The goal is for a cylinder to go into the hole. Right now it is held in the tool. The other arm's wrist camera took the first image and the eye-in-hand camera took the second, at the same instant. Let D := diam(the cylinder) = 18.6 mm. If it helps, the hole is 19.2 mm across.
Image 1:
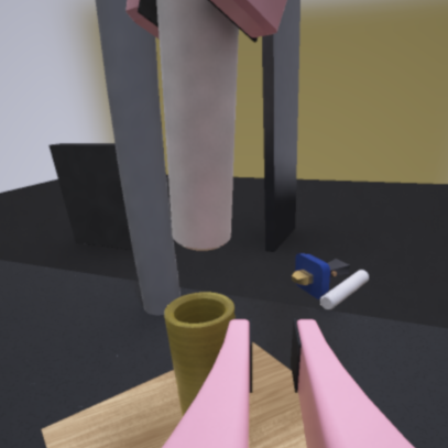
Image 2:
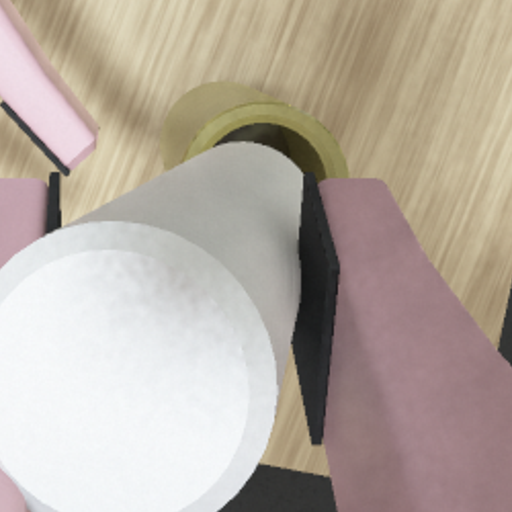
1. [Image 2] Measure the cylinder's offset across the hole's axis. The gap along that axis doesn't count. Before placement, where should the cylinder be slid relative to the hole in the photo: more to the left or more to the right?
It should be slid more to the right.
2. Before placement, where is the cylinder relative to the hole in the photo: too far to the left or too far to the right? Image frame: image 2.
It's too far to the left.
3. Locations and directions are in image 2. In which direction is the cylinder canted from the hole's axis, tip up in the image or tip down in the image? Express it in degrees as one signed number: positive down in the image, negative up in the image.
2
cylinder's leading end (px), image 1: (201, 238)
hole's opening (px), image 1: (199, 307)
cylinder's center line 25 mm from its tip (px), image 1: (200, 159)
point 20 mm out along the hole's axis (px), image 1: (193, 257)
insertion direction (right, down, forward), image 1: [0.04, 0.88, 0.48]
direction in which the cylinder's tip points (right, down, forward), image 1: [-0.07, 0.80, 0.60]
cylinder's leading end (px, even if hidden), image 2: (243, 213)
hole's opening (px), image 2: (263, 187)
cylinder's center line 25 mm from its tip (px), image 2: (225, 237)
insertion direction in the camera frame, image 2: [0.01, -0.06, 1.00]
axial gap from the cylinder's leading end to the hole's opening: 0.0280 m
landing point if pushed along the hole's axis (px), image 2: (224, 187)
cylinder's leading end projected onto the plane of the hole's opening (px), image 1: (209, 312)
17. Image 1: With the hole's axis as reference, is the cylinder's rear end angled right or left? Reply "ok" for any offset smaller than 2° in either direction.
right
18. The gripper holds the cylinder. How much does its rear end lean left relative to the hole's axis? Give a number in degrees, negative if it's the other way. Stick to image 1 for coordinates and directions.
-5
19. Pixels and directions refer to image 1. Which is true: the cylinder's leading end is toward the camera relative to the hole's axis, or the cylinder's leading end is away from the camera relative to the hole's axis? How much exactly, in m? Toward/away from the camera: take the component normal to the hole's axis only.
toward, 0.0046 m
